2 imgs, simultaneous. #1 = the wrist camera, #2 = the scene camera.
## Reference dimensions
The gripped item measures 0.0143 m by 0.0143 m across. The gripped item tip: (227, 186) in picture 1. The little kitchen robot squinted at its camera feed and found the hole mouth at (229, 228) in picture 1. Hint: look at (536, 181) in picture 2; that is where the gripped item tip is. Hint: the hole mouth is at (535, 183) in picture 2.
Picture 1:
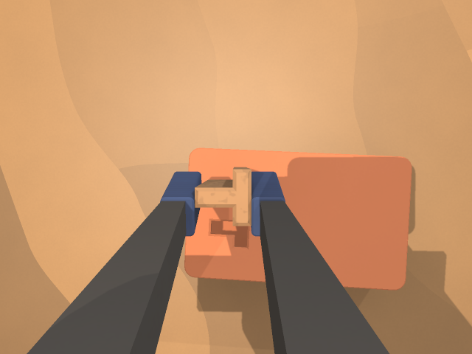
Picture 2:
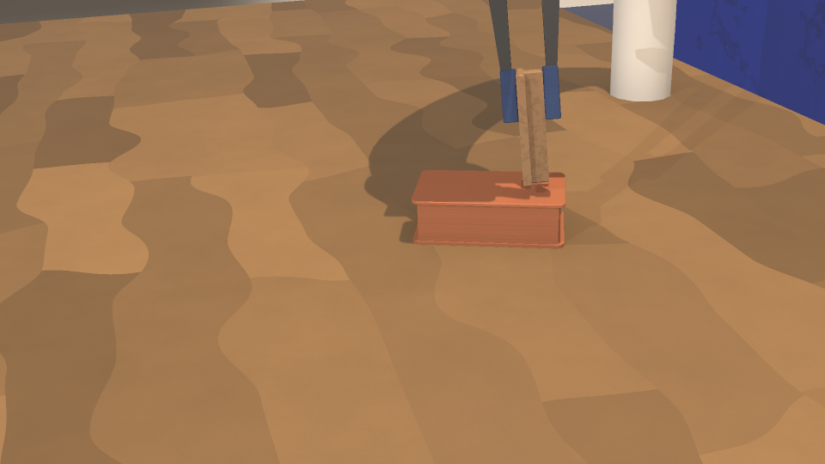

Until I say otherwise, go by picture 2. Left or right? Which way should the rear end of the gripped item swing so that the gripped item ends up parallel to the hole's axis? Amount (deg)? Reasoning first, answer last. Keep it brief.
Tip at (536, 181)
50 mm back along its center line: (530, 95)
If it were straight, that would be at (538, 95)
The difference has a component of 7.7 px left
At about 1.87 px/mm, that's 7.7 / 1.87 = 4.1 mm
Its rear end leans asin(4.1 / 50) = 5° that way, so its tip points right
Final answer: 5° right

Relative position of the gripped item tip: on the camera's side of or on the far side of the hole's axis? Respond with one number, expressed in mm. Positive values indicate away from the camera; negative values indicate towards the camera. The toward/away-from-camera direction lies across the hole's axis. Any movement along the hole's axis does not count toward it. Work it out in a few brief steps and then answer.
Tip at (536, 181), hole at (535, 183)
Gap along the axis ≈ 7.9 mm
Pushed straight in, it lands at (535, 194)
Its miss has a component of 10.9 px towards the camera
Scale that way ≈ 0.64 px/mm
Offset = 10.9 / 0.64 = 17.0 mm
Final answer: -17.0
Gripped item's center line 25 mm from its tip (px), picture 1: (225, 189)
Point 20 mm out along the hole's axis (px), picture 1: (223, 235)
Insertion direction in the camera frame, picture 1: [0.08, -0.03, 1.00]
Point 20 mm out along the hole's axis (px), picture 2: (536, 151)
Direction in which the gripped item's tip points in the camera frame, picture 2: [0.11, 0.91, 0.40]
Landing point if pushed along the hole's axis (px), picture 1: (229, 185)
